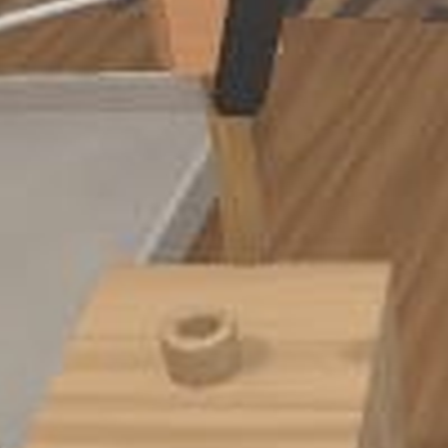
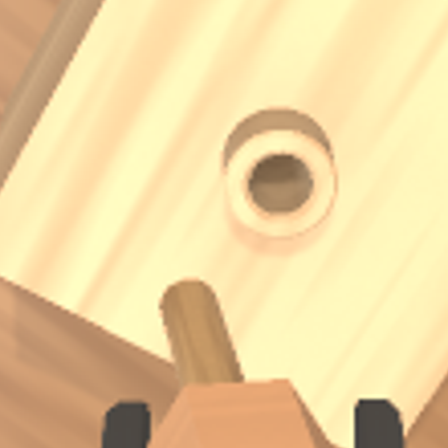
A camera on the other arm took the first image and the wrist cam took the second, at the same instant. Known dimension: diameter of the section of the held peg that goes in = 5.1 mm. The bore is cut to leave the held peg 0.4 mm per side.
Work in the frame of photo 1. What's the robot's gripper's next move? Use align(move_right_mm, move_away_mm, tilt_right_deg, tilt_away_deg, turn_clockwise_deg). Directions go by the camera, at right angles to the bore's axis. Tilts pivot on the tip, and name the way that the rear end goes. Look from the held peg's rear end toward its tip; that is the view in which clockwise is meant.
align(-7.8, 7.0, -1, -8, 0)
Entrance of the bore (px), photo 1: (197, 324)
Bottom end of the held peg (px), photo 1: (247, 260)
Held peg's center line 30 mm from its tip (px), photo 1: (216, 33)
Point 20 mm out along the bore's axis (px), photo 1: (175, 196)
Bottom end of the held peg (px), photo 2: (188, 303)
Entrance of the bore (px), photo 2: (281, 186)
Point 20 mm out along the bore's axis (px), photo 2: (293, 269)
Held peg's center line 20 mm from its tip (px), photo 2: (222, 415)
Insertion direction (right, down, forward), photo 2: [-0.03, -0.44, 0.90]
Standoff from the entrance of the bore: 1.31 cm
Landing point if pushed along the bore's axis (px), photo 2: (187, 248)
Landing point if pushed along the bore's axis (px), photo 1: (259, 343)
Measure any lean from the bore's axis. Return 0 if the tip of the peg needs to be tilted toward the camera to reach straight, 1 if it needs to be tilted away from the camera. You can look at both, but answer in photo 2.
1
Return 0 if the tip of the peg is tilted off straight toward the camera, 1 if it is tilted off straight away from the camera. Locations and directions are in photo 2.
0
